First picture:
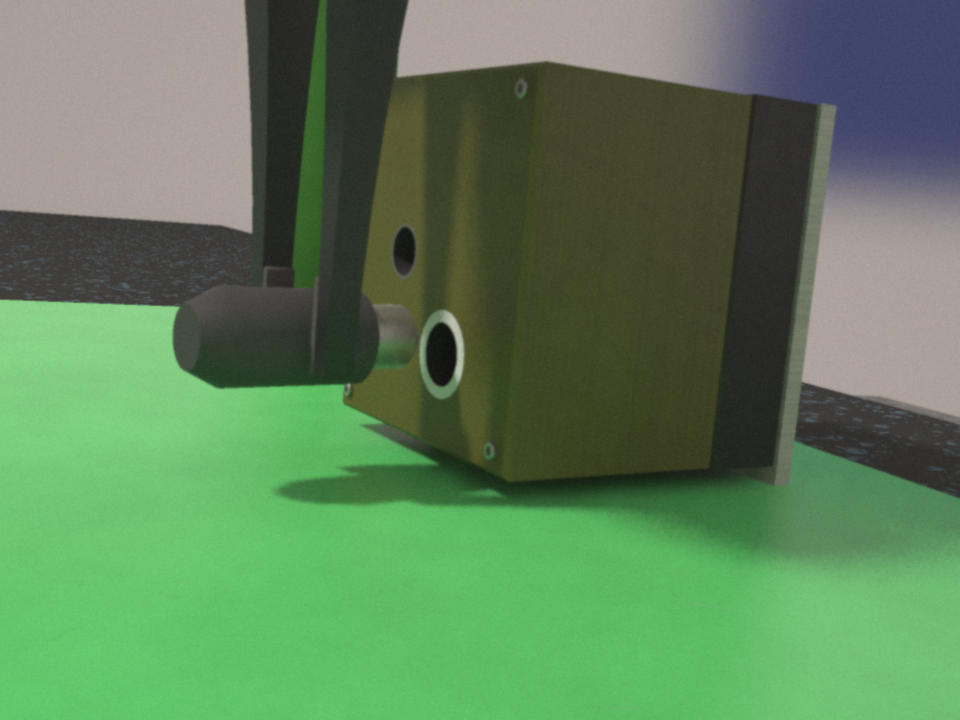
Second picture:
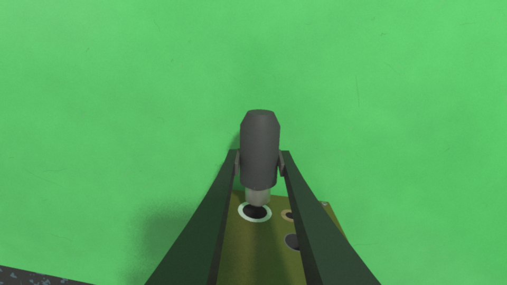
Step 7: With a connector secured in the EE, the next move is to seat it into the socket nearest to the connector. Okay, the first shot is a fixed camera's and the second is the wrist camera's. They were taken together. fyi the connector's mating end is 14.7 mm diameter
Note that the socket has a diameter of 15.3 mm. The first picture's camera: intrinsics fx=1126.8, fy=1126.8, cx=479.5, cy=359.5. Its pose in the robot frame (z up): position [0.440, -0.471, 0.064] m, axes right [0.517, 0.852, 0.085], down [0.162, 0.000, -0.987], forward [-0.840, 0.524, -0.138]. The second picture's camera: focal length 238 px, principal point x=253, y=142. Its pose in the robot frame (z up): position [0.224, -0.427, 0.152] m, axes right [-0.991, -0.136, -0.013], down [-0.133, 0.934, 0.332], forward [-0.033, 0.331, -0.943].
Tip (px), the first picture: x=405, y=336
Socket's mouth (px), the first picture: x=441, y=354
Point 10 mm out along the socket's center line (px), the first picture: x=403, y=354
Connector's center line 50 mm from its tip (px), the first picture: x=201, y=337
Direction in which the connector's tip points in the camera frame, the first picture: [0.79, -0.01, 0.62]
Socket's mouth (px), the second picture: x=254, y=211
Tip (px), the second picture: x=257, y=201
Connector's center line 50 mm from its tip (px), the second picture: x=260, y=118
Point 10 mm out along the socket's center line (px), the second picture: x=257, y=197
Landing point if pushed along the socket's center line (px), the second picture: x=255, y=215
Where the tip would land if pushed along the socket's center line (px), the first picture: x=442, y=337

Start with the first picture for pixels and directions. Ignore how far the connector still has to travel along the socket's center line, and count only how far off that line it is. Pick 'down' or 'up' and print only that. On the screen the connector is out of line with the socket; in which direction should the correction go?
down

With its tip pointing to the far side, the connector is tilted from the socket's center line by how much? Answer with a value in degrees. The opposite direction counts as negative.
+6

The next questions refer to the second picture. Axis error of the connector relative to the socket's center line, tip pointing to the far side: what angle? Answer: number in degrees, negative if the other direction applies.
+1

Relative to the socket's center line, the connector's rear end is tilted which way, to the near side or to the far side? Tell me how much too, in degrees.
Near side, 1 degree
